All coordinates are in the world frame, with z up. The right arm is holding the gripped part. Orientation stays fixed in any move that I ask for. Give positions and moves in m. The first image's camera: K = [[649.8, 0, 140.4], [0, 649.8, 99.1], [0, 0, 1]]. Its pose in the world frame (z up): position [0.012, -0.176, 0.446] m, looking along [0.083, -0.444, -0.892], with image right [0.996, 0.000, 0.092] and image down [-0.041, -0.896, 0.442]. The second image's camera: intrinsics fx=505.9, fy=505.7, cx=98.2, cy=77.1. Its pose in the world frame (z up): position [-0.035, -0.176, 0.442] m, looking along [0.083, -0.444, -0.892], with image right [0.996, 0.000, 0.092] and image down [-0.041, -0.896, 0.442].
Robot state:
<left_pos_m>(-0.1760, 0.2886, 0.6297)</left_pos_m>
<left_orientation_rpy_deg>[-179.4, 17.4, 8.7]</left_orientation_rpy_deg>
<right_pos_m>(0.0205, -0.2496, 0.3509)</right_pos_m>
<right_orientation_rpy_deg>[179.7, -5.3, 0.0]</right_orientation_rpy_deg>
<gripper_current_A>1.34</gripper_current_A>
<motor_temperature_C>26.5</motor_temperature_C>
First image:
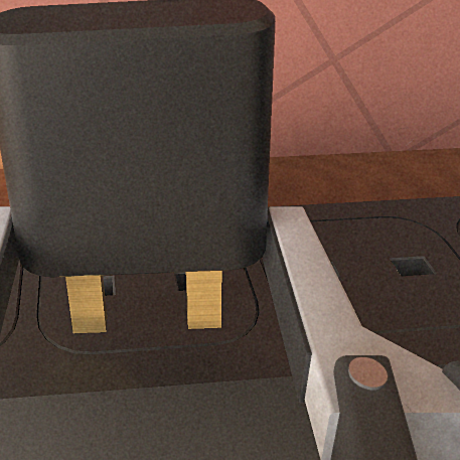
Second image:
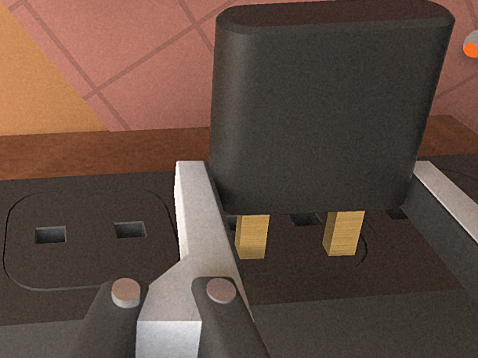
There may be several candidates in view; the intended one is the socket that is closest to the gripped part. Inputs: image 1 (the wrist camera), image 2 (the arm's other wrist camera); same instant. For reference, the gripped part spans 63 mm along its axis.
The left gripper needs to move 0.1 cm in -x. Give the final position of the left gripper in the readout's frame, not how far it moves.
(-0.1770, 0.2886, 0.6297)
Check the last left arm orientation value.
[-179.4, 17.4, 8.7]
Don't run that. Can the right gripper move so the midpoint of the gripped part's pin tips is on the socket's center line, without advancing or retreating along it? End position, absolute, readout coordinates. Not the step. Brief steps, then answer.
Now at (0.0205, -0.2496, 0.3509)
Move by (0.0014, 0.0000, -0.0173)
x: 0.0205 + 0.0014 = 0.0219
y: -0.2496 + 0.0000 = -0.2496
z: 0.3509 - 0.0173 = 0.3336
Answer: (0.0219, -0.2496, 0.3336)
